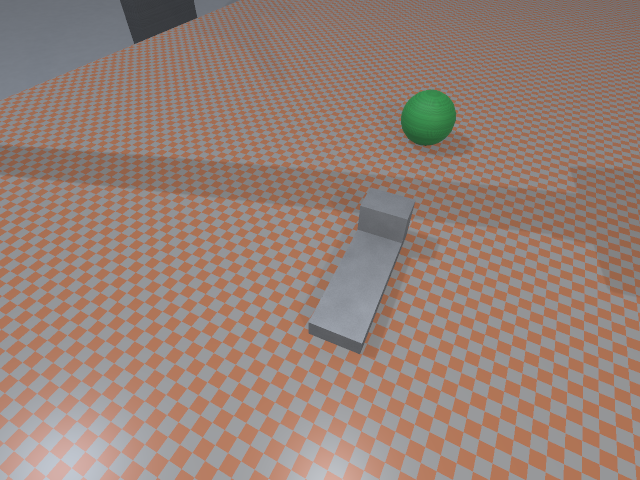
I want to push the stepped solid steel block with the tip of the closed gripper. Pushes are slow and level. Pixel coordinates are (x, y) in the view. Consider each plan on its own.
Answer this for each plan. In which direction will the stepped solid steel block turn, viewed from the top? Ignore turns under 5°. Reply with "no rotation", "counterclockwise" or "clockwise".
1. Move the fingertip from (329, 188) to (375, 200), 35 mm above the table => clockwise
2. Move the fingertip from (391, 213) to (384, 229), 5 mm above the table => no rotation
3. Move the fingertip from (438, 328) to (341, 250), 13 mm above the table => clockwise
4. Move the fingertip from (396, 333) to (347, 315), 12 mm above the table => clockwise
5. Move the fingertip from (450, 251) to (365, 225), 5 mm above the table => counterclockwise
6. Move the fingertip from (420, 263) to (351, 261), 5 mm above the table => counterclockwise
